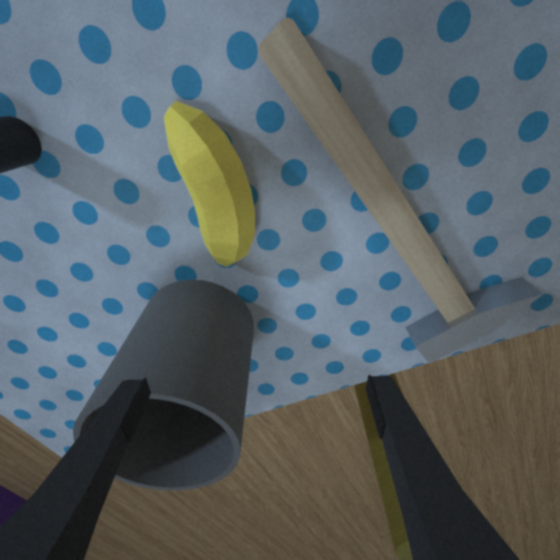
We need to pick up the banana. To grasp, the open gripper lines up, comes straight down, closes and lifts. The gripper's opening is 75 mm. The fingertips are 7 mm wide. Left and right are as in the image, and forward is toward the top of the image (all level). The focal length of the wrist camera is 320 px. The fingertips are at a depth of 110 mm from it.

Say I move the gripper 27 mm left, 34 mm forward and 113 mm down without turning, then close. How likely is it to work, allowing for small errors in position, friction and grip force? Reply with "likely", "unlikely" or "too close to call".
likely

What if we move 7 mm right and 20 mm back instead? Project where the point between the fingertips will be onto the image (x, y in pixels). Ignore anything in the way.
[277, 420]

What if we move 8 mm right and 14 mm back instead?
[279, 410]

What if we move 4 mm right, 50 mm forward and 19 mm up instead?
[261, 292]

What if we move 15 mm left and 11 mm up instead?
[207, 410]

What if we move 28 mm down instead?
[261, 330]

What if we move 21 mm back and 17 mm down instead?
[261, 385]

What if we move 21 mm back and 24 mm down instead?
[262, 372]
